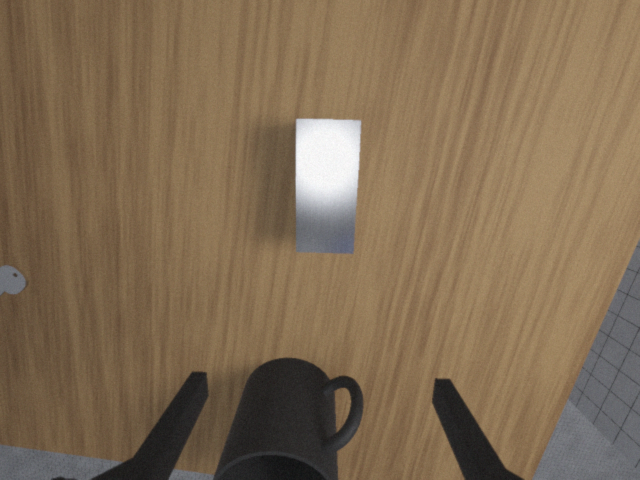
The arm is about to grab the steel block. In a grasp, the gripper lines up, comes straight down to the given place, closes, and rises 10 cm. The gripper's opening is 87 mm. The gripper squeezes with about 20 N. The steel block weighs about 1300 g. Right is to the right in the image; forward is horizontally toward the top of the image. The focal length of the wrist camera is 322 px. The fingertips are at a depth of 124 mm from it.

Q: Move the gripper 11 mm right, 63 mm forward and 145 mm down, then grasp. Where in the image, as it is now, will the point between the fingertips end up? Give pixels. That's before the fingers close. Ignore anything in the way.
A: (338, 184)

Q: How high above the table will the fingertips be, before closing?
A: 15 mm

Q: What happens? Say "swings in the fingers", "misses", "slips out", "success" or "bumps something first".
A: success

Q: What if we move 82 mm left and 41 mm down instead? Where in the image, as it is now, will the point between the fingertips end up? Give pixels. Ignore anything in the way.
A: (162, 328)

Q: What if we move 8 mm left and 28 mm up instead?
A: (292, 452)
